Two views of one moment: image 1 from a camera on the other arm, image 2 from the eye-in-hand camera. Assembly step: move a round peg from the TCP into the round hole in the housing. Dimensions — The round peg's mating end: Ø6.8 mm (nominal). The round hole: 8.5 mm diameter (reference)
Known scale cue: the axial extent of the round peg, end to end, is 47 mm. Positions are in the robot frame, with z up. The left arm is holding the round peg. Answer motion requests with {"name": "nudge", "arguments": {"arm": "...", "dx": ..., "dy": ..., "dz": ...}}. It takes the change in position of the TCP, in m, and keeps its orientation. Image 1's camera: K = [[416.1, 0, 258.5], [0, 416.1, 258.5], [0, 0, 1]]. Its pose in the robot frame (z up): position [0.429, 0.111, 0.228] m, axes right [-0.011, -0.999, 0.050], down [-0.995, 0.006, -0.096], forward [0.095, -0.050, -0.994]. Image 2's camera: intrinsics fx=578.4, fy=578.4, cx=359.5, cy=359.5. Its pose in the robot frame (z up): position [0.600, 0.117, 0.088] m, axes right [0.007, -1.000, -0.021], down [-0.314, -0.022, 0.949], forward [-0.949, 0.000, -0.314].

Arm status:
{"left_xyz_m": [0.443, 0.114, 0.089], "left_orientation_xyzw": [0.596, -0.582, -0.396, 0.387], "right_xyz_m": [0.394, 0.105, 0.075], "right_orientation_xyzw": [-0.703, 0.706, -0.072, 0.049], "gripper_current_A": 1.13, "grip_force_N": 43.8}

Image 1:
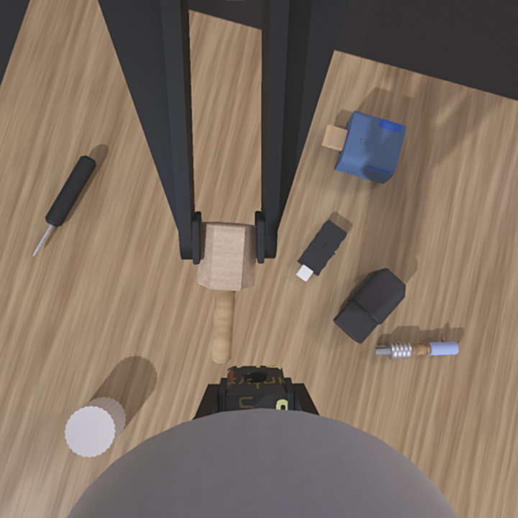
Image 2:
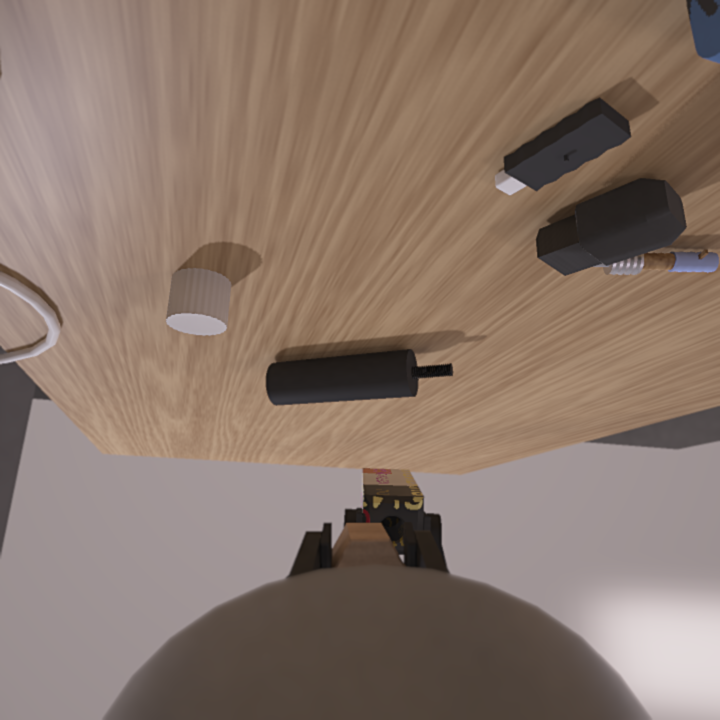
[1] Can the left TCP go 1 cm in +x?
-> {"name": "nudge", "arguments": {"arm": "left", "dx": 0.010, "dy": 0.000, "dz": 0.000}}
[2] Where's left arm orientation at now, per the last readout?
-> [0.596, -0.582, -0.396, 0.387]
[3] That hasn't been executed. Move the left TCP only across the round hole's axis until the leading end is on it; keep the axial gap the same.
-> {"name": "nudge", "arguments": {"arm": "left", "dx": 0.000, "dy": -0.012, "dz": 0.000}}
